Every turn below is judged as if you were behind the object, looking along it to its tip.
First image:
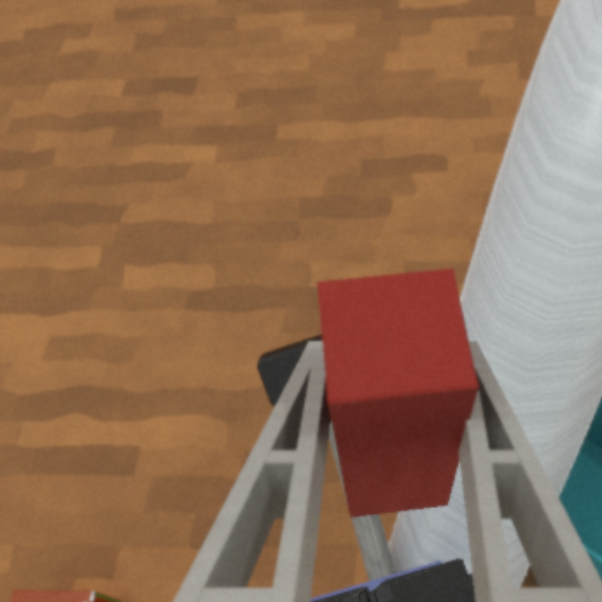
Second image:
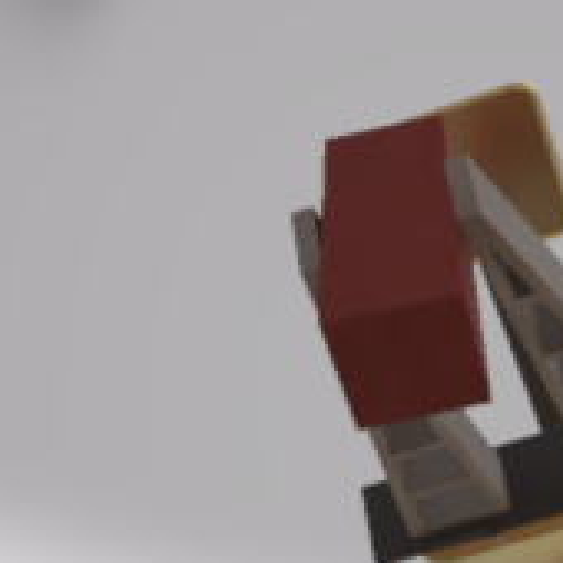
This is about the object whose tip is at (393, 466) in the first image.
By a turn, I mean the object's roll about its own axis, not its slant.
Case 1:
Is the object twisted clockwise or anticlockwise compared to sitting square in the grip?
anticlockwise
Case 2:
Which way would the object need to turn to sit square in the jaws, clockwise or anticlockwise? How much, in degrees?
7° clockwise
